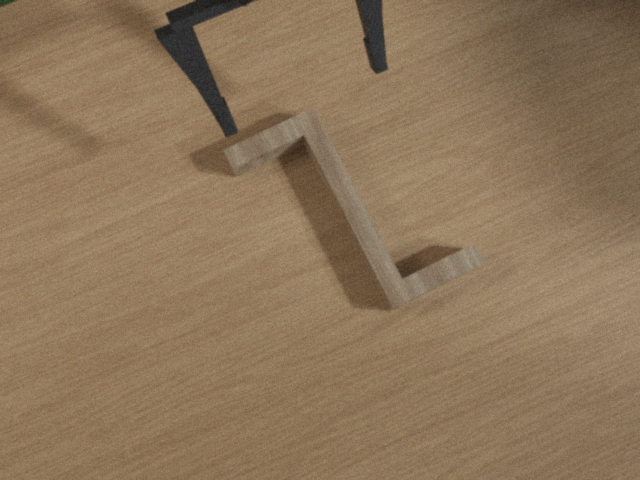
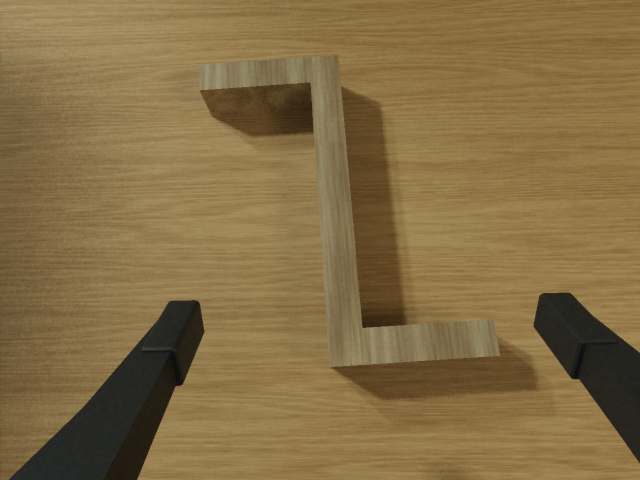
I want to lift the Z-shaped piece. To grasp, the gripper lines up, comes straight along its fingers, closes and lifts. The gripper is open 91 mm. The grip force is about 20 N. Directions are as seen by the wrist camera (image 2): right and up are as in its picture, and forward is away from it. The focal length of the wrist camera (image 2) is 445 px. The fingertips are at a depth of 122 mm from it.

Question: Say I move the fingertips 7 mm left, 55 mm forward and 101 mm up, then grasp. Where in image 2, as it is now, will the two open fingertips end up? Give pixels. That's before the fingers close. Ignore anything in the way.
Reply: (222, 41) and (450, 33)

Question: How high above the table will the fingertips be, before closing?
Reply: 64 mm

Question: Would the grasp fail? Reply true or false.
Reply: true

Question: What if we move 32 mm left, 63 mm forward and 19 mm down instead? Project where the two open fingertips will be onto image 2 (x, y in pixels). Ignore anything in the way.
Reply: (167, 336) and (385, 332)

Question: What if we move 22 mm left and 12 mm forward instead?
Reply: (139, 310) and (441, 304)
